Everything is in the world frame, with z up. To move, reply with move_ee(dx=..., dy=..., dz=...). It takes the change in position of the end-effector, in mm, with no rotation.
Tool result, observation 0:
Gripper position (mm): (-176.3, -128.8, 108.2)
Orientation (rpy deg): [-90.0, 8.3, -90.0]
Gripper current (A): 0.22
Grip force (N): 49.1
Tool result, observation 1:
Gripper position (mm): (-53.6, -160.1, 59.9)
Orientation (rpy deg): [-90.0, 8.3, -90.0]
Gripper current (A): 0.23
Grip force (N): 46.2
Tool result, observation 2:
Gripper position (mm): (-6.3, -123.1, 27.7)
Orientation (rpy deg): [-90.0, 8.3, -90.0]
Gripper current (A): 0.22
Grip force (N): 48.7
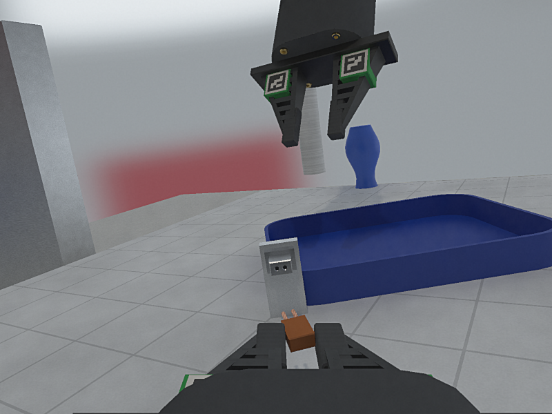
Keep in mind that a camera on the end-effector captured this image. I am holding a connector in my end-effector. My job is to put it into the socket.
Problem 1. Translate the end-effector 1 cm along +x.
move_ee(dx=10.0, dy=0.0, dz=0.0)
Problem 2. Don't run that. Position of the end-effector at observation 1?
(-53.6, -160.1, 59.9)
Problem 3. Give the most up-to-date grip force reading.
48.7 N
